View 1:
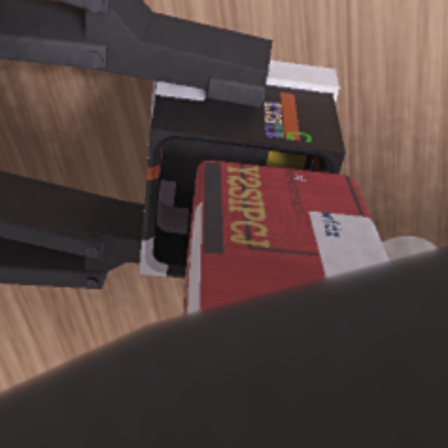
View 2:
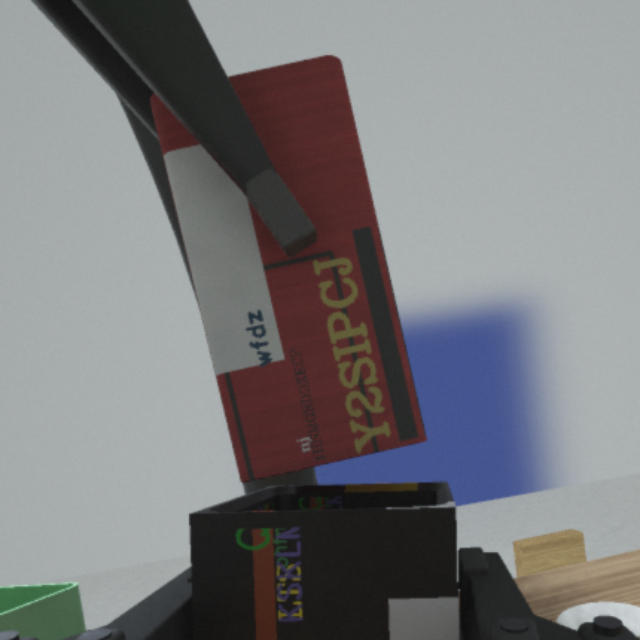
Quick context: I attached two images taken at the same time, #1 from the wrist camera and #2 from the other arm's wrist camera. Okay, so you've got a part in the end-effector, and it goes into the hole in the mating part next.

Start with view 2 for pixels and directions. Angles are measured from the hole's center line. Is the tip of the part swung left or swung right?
It's swung right.
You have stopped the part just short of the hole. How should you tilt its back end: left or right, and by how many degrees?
Right, 11°
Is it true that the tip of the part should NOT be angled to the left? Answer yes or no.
no
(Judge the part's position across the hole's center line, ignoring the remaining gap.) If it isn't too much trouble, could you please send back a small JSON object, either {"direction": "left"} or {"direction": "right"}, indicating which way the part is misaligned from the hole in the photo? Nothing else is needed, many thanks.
{"direction": "right"}
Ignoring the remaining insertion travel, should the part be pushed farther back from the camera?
No.
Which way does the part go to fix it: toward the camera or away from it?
Toward the camera, 8.7 mm.
